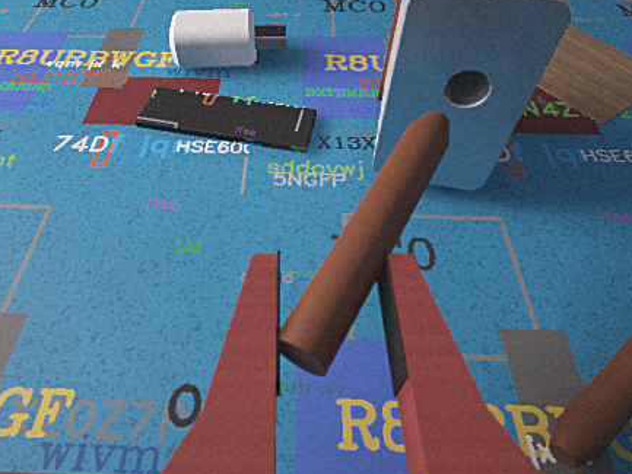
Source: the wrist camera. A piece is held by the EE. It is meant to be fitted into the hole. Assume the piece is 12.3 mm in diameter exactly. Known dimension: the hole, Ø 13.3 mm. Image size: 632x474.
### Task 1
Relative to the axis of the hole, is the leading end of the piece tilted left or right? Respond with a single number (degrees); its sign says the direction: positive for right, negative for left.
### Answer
18
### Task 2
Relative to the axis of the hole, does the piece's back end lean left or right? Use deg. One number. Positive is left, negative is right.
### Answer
18
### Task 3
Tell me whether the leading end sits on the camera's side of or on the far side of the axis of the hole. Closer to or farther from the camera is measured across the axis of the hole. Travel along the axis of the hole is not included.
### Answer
camera's side
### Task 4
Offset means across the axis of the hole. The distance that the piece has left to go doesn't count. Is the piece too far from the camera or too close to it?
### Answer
Too close to the camera, by 6.0 mm.
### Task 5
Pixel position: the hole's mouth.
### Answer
(467, 89)
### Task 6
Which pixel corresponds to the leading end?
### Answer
(436, 122)
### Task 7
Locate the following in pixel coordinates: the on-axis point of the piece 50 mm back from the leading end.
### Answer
(360, 252)
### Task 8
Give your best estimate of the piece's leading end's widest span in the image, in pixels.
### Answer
26 px
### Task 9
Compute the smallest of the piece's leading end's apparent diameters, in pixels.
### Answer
20 px
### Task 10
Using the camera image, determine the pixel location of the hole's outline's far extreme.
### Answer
(466, 106)
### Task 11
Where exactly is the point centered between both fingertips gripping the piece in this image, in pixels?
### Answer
(330, 264)
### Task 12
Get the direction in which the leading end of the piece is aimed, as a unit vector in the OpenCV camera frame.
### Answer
[0.52, -0.70, 0.49]
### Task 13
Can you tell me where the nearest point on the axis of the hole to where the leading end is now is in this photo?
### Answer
(468, 136)
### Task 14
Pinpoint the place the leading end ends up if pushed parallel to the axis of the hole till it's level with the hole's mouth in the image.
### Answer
(438, 76)
